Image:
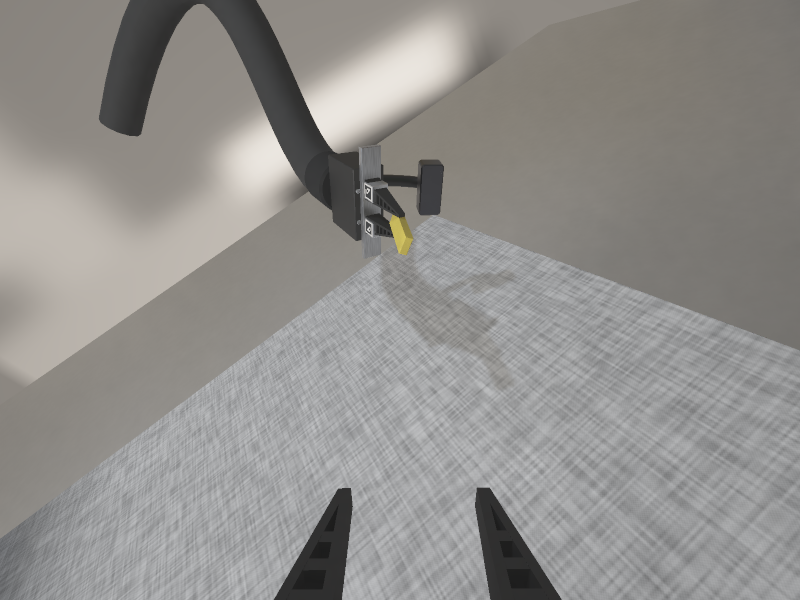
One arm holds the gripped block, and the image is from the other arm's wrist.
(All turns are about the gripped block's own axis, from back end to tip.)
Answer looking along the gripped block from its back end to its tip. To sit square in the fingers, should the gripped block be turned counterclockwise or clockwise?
clockwise
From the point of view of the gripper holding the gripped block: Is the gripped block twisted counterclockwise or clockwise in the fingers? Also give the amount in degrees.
counterclockwise, 18 deg
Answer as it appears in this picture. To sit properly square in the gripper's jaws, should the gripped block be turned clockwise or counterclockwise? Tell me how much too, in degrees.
counterclockwise, 18 deg
